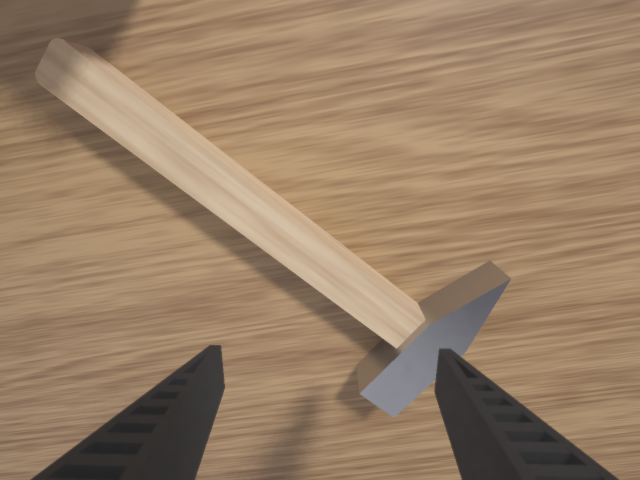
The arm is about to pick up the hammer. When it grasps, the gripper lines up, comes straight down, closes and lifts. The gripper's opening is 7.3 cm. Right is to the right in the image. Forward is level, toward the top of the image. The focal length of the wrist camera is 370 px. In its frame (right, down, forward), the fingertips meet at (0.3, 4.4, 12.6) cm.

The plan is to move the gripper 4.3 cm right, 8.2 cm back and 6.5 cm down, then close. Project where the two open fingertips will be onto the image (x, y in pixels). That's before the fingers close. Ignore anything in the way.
(338, 419) and (467, 421)

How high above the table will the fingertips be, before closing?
1.9 cm

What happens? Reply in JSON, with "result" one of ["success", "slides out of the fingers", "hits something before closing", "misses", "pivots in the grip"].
{"result": "slides out of the fingers"}
